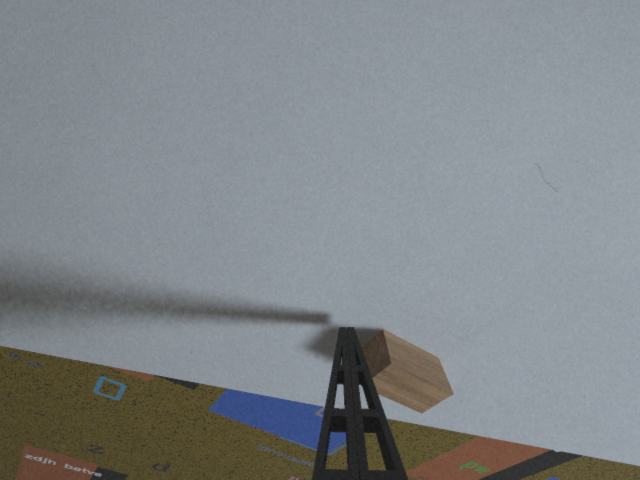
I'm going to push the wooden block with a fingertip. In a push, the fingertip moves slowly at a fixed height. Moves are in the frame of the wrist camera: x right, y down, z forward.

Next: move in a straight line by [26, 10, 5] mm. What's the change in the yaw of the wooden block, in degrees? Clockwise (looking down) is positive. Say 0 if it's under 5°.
16

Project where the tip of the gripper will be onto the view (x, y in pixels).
[392, 347]

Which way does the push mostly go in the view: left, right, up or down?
right

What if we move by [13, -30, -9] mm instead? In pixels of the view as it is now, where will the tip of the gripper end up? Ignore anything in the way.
[374, 279]
